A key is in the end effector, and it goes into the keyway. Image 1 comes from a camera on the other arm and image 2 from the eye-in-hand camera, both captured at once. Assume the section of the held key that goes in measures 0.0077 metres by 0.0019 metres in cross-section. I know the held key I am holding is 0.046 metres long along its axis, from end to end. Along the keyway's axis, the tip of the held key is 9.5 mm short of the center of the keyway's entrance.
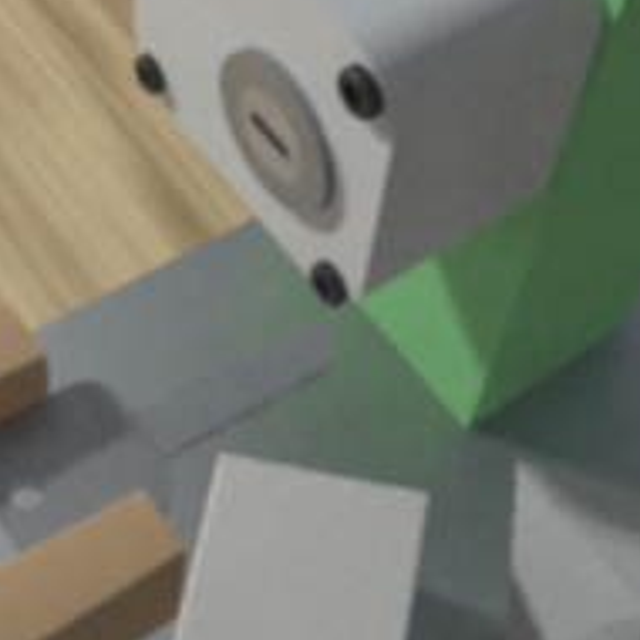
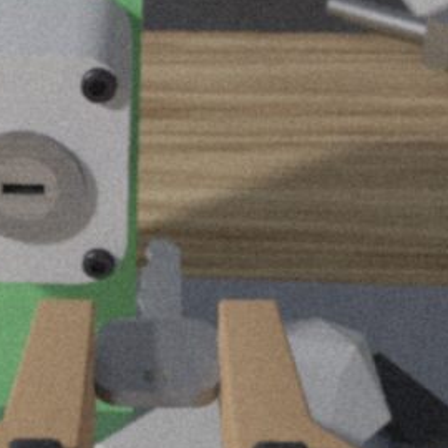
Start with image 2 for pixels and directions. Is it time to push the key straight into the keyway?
No. Tilt the key's back end 2° to the far side, pivoting on its tip. Shift the key 26 mm left and 3 mm to the near side. Then slide it straight in.
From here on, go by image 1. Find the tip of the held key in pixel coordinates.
(327, 335)
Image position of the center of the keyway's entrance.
(270, 135)
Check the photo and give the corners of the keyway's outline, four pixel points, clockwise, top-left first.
(252, 108), (289, 150), (288, 161), (251, 120)
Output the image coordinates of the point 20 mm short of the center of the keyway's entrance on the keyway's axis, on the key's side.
(138, 202)
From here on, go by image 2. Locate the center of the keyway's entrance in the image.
(23, 189)
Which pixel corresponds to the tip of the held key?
(158, 243)
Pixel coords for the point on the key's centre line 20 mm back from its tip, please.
(157, 304)
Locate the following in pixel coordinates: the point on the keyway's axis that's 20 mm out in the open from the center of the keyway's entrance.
(11, 246)
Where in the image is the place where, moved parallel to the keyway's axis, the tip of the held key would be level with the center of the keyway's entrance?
(158, 217)
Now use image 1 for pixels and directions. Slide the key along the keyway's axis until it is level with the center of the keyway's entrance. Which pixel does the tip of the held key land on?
(388, 299)
